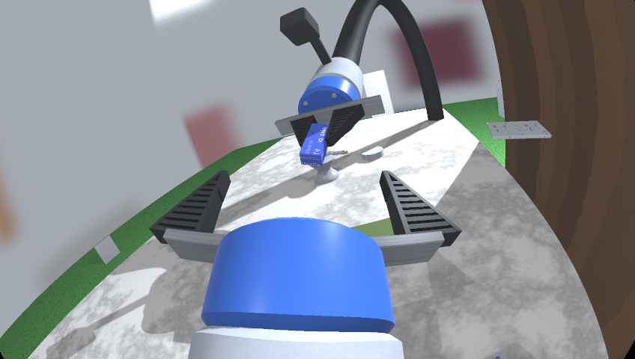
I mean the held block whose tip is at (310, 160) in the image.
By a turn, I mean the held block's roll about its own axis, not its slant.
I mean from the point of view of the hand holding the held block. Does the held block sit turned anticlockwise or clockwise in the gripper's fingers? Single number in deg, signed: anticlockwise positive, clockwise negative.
18
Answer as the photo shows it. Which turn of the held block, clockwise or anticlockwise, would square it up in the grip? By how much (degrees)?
anticlockwise, 18°
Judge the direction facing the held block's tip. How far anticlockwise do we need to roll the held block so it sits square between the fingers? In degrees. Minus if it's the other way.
18
